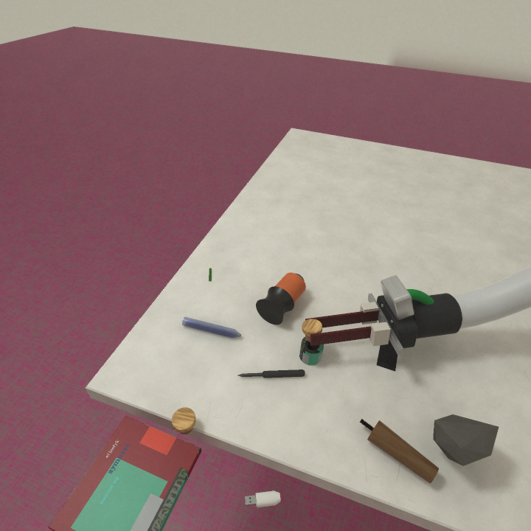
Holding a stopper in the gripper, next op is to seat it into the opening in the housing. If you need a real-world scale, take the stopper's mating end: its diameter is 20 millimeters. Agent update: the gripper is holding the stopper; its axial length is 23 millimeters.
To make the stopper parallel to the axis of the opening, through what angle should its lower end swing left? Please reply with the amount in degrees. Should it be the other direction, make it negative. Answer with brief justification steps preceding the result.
Lower end at (312, 337)
20 mm back along its center line: (312, 327)
If it were straight, that would be at (313, 328)
The difference has a component of 1.8 px left
At about 0.73 px/mm, that's 1.8 / 0.73 = 2.5 mm
Its top leans asin(2.5 / 20) = 7° that way, so its lower end points right
So: +7
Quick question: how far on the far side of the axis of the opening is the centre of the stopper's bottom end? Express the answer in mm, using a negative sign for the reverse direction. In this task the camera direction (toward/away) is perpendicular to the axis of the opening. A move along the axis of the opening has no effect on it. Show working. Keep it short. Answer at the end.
Lower end at (312, 337), opening at (312, 344)
Gap along the axis ≈ 7.9 mm
Pushed straight in, it lands at (311, 340)
Its miss has a component of 3.2 px to the far side
Scale that way ≈ 0.57 px/mm
Offset = 3.2 / 0.57 = 5.6 mm
So: +5.6
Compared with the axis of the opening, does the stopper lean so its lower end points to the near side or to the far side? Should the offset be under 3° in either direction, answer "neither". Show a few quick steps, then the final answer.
If it were straight, the stopper would be seen about 38° from end-on
It's seen about 45° from end-on
Its top leans 45 - 38 = 7° to the far side, so its lower end points to the near side
So: Near side
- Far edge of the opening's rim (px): (313, 338)
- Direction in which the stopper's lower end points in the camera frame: [0.06, 0.83, 0.56]
